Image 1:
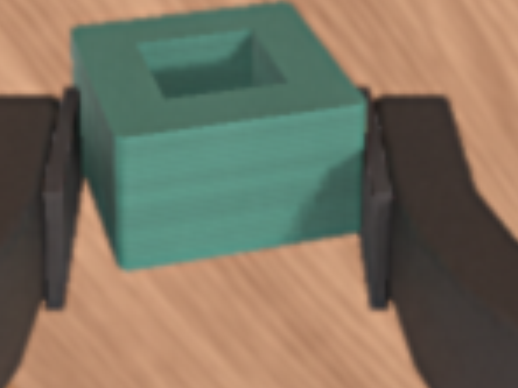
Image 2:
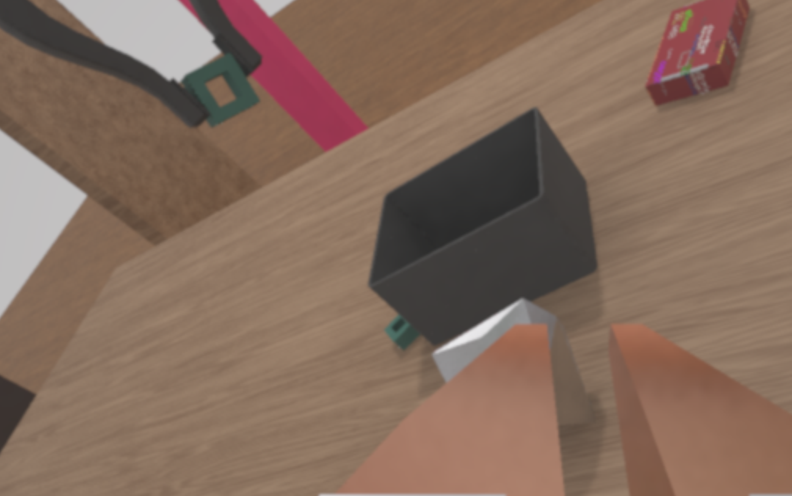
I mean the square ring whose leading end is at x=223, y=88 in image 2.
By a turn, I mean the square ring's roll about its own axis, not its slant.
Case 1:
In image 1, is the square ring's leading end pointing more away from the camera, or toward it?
Away
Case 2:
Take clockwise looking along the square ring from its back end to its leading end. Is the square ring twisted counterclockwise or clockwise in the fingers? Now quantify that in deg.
Counterclockwise, 15 degrees
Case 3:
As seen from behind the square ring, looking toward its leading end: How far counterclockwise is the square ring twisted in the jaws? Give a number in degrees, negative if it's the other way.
15
